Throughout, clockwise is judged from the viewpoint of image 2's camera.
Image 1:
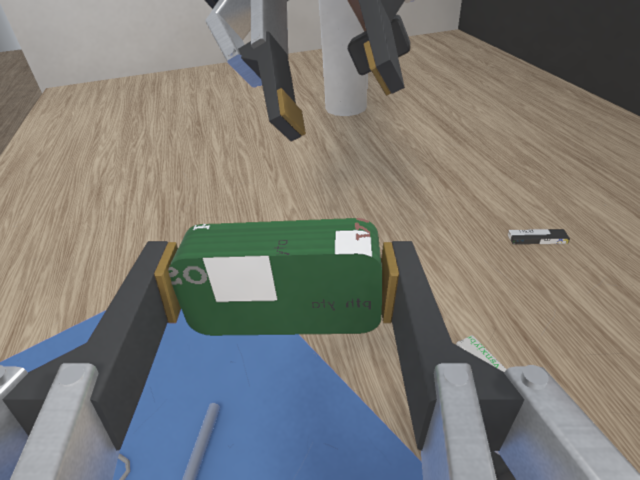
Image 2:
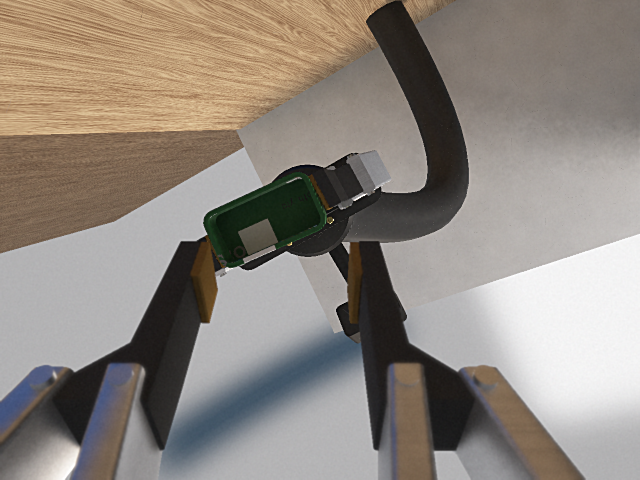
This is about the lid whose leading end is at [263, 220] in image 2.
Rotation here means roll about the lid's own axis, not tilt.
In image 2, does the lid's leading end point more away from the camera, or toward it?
toward
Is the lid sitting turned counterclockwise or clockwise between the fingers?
clockwise
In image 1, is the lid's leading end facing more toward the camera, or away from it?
away
